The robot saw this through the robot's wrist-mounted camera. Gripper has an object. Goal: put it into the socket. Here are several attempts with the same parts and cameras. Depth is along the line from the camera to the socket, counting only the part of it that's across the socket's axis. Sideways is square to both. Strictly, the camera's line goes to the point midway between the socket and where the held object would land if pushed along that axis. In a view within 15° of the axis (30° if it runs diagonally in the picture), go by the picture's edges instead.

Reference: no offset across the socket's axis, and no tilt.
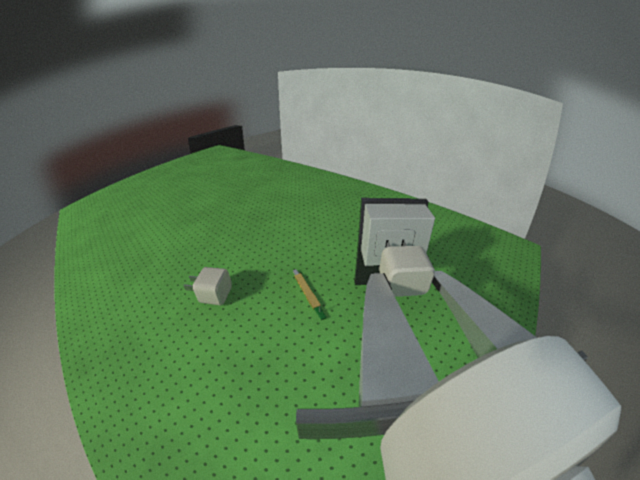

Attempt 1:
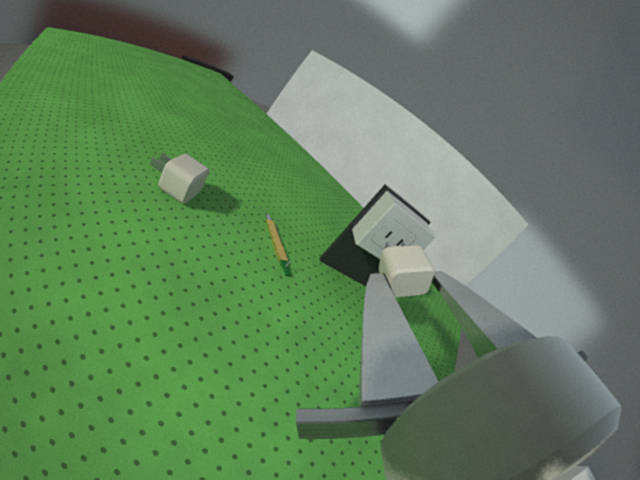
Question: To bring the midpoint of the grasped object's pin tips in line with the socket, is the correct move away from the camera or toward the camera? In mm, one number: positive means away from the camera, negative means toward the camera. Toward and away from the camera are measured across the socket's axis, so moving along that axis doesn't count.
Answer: 0.0
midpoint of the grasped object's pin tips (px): x=394, y=245
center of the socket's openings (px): x=394, y=238
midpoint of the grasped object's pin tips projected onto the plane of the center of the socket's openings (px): x=391, y=239

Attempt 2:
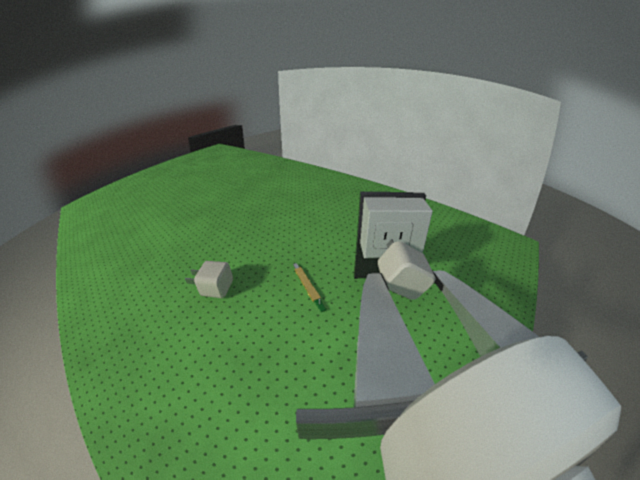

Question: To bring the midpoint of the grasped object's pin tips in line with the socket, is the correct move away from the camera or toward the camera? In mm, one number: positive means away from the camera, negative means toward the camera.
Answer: -2.2
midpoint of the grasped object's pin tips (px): x=395, y=245
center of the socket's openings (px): x=393, y=235
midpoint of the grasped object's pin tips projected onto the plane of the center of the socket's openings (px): x=392, y=238

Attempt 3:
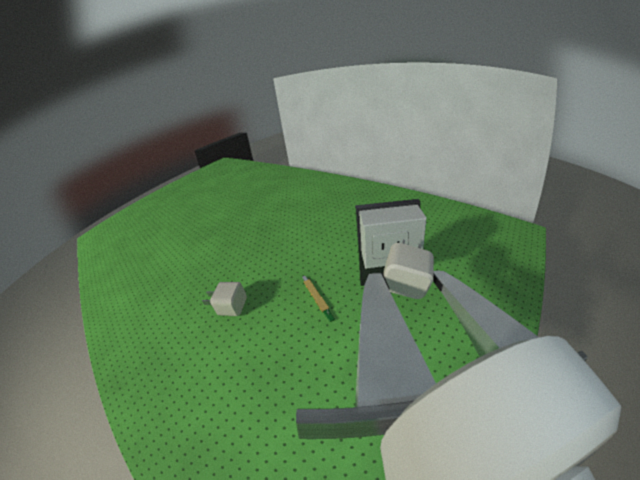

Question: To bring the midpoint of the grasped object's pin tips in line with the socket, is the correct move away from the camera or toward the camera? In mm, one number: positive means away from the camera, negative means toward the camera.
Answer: 3.1
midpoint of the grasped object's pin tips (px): x=411, y=245
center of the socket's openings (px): x=390, y=245
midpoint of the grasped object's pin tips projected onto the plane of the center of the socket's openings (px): x=406, y=235
